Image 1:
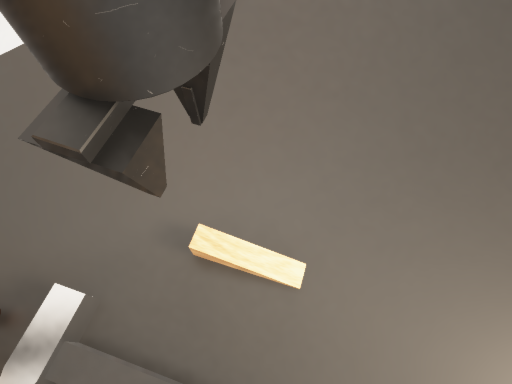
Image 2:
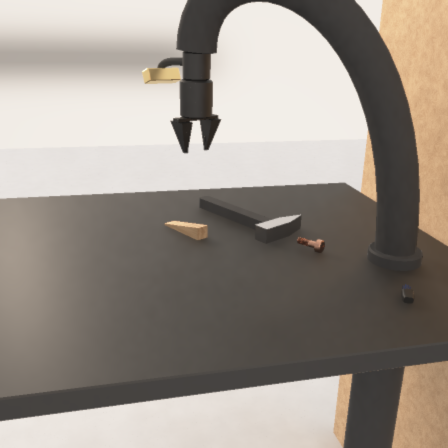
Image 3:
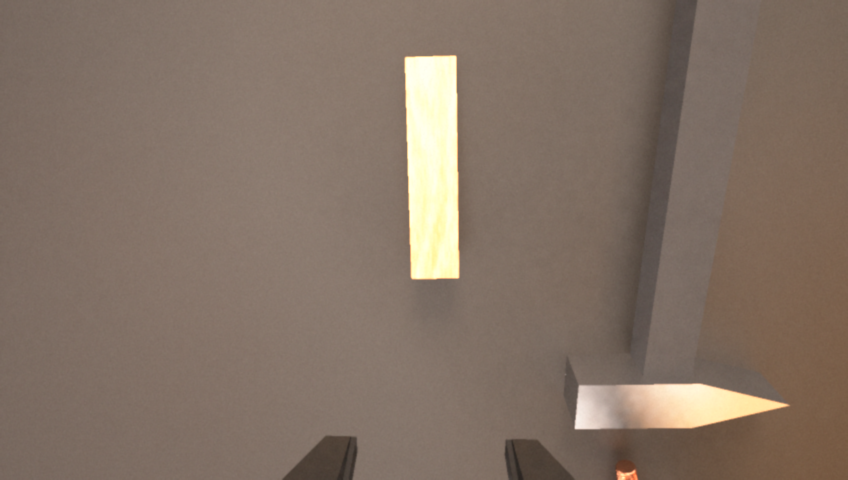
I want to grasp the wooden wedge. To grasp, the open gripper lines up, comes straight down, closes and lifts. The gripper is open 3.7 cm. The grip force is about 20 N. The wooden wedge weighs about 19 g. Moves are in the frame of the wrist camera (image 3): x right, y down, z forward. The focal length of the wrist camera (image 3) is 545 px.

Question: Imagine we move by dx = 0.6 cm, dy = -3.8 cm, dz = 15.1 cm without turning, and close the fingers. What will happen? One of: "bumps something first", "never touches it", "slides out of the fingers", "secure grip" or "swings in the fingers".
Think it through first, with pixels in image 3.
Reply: Open fingertips: (404, 264) and (474, 265)
Their height above the table: 0.4 cm
Way in: clear.
The fingers overlap it by 1.9 cm from their tips.
Width at the pads: 2.2 cm
Once gripped, the pads press on it about 5° from head-on.
Weight: about 19 g
Center of mass: (433, 195), 3.8 cm horizontally from the middle of where it's gripped
The pads can hold that.
Answer: secure grip
